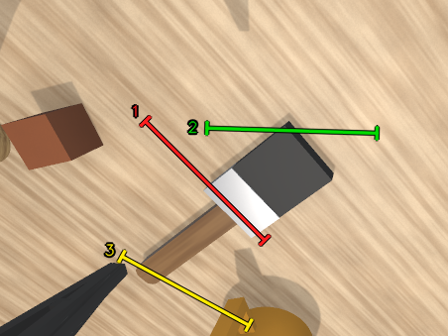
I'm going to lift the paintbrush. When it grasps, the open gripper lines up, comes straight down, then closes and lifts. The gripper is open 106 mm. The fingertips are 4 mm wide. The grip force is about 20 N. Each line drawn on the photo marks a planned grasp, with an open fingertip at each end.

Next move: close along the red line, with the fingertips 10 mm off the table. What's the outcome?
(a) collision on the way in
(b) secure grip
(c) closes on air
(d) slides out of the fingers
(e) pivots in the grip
b
